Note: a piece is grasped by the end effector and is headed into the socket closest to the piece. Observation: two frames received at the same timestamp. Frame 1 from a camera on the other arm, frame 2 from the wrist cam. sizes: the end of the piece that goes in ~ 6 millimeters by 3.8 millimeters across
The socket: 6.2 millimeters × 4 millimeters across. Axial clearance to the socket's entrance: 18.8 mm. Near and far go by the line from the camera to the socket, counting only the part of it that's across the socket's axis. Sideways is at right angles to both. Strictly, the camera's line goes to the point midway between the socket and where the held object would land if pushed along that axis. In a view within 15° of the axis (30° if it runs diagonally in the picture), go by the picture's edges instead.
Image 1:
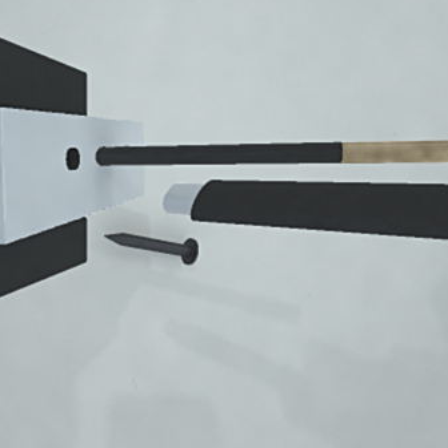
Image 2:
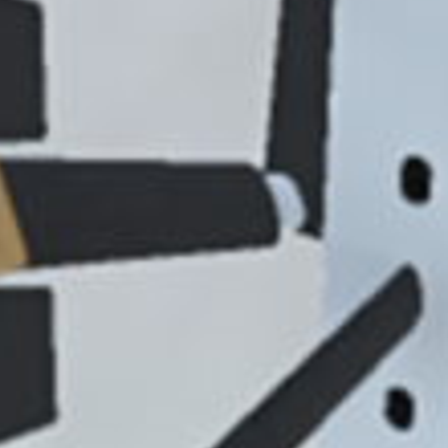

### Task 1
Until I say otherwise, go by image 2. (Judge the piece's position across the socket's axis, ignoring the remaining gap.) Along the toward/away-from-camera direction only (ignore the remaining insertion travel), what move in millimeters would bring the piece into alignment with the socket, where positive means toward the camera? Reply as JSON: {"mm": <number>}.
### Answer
{"mm": 2.3}
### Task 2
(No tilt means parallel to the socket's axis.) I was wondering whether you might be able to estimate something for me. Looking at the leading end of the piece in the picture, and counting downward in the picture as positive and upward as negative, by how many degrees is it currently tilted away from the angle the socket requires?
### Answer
+14°
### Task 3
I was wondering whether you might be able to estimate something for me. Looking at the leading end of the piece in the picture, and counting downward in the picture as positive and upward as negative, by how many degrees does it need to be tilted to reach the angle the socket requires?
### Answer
-14°
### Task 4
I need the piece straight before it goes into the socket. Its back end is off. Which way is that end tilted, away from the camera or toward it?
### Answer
Toward the camera.
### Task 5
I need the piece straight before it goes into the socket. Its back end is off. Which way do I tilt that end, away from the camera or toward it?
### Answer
Away from the camera.
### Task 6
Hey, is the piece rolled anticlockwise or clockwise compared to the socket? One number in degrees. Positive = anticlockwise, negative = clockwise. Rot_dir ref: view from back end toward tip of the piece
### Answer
34
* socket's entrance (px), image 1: (73, 158)
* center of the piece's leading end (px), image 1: (172, 198)
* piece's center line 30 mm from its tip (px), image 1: (361, 207)
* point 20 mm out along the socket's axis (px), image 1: (182, 157)
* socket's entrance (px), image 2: (415, 180)
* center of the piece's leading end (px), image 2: (284, 204)
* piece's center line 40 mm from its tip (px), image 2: (76, 211)
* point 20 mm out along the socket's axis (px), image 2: (335, 249)
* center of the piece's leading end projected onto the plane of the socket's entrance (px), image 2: (363, 143)
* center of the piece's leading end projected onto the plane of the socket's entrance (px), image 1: (67, 197)
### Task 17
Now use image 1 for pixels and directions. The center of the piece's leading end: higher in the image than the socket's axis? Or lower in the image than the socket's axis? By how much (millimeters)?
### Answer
lower, 6.9 mm
